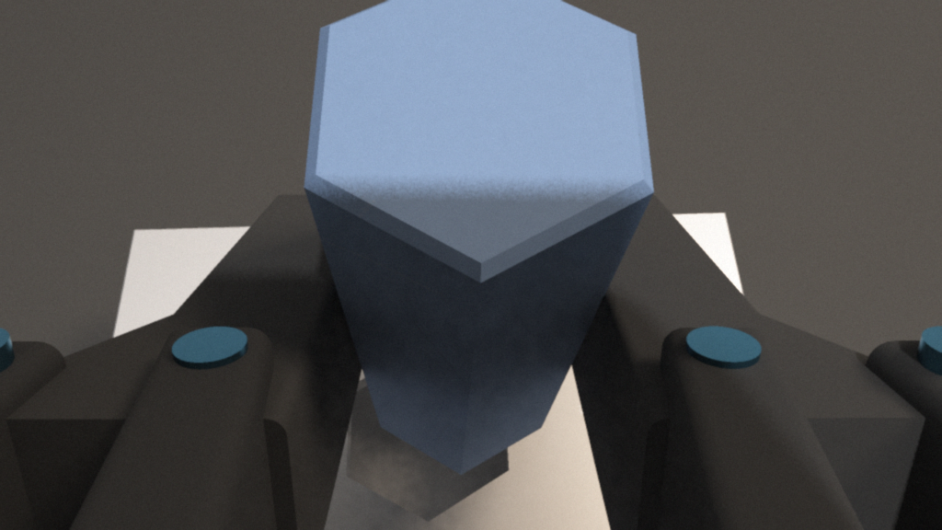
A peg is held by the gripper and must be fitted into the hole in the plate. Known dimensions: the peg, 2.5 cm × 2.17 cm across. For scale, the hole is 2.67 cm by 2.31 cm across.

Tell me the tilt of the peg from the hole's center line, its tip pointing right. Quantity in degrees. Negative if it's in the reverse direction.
-1
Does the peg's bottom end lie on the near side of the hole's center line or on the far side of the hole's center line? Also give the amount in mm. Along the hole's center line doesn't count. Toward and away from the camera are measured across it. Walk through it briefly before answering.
Tip at (461, 383), hole at (427, 427)
Gap along the axis ≈ 8.3 mm
Pushed straight in, it lands at (461, 403)
Its miss has a component of 20.5 px to the far side
Scale that way ≈ 6.59 px/mm
Offset = 20.5 / 6.59 = 3.1 mm
So: 3.1 mm to the far side
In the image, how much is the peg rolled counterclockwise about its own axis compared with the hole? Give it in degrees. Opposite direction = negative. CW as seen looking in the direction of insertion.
-2
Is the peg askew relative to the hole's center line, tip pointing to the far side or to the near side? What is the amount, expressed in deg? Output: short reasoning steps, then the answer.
Tip at (461, 383)
50 mm back along its center line: (472, 213)
If it were straight, that would be at (456, 176)
The difference has a component of 36.6 px to the near side
At about 10.08 px/mm, that's 36.6 / 10.08 = 3.6 mm
Its tail end leans asin(3.6 / 50) = 4° that way, so its tip points to the far side
So: 4° to the far side
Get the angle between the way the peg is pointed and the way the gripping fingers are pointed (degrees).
49
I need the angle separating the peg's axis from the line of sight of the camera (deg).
16
